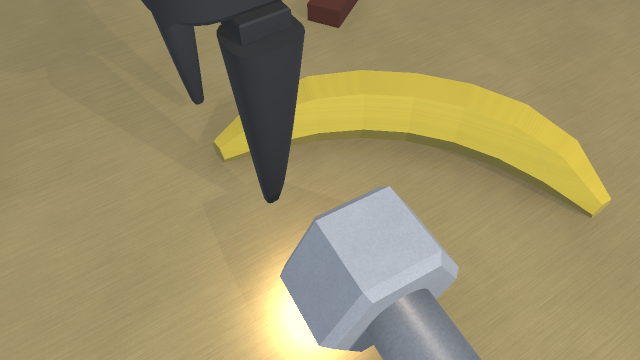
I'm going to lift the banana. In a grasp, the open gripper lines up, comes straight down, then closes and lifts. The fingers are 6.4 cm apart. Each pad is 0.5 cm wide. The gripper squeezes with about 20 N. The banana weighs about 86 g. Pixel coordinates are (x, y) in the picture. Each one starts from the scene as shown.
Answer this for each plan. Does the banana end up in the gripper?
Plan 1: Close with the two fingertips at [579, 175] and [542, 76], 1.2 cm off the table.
No
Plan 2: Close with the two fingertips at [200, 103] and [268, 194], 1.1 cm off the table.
No
